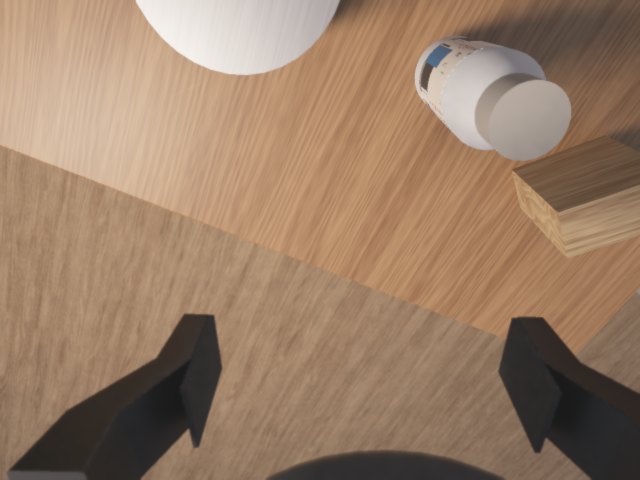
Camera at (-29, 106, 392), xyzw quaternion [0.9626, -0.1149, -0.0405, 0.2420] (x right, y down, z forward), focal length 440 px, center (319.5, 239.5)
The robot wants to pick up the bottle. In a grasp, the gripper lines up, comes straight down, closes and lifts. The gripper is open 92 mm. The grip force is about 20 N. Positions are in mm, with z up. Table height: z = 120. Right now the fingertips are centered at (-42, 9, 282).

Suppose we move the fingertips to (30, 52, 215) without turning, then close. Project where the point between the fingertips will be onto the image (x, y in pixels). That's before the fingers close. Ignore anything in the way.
(510, 111)

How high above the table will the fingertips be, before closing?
95 mm

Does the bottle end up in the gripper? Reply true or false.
true

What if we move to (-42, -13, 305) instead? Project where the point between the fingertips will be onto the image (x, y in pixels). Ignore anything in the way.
(379, 448)

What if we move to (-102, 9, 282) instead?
(188, 373)

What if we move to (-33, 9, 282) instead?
(389, 338)

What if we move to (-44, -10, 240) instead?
(359, 308)
